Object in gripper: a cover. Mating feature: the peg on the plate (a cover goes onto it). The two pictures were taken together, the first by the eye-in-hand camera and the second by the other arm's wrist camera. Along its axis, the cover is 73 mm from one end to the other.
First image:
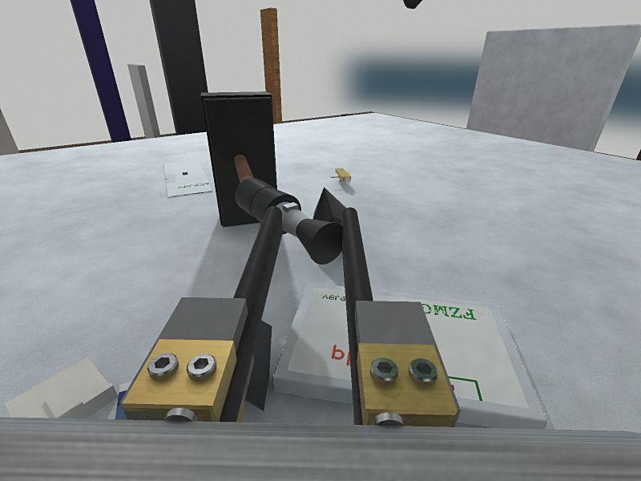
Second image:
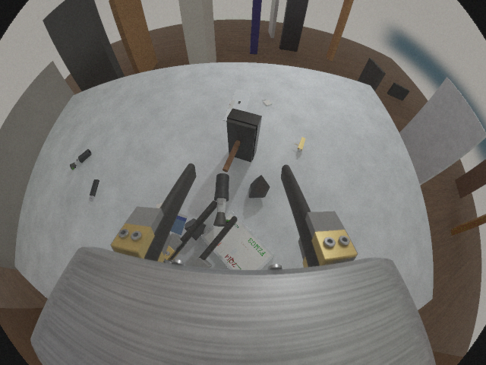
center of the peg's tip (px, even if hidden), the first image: (248, 186)
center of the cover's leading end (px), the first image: (250, 194)
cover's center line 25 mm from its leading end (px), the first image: (272, 207)
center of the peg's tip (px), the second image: (225, 170)
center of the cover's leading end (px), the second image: (222, 176)
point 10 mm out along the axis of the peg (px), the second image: (222, 176)
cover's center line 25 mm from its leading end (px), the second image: (221, 191)
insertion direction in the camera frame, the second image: [0.33, -0.86, 0.39]
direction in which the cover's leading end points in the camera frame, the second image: [0.00, -0.91, 0.42]
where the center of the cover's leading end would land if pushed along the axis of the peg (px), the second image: (225, 171)
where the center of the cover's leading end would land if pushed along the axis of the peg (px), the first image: (249, 188)
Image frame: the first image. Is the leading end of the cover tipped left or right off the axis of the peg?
left
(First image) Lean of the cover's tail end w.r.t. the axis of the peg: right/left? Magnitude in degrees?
19° right
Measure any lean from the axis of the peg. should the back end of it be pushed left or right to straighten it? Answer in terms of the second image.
left
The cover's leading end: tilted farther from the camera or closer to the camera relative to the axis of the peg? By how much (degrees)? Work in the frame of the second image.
6° farther
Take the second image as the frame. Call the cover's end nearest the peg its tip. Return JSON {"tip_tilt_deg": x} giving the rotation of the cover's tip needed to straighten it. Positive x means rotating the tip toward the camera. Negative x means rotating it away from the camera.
{"tip_tilt_deg": 6}
